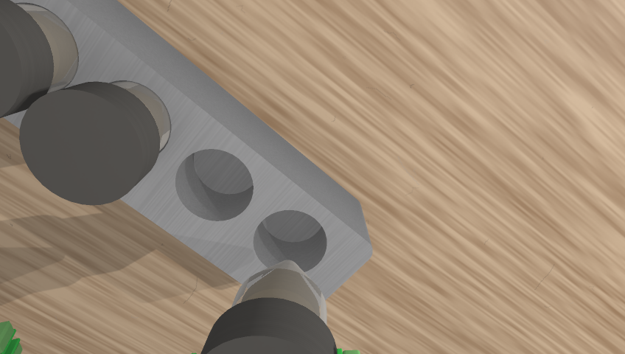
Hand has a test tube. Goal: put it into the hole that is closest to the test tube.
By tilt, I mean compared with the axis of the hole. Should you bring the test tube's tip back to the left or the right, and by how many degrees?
The left, 3°
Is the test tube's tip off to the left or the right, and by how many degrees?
The right, 3°
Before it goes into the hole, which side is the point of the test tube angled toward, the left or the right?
It's angled toward the right.
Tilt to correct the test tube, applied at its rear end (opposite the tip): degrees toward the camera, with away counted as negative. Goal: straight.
-4°
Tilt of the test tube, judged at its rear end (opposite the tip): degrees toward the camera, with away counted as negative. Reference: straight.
4°
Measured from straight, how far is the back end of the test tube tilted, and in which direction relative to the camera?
4°, toward the camera
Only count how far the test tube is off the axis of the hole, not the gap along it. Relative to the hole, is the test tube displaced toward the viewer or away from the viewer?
Away from the viewer
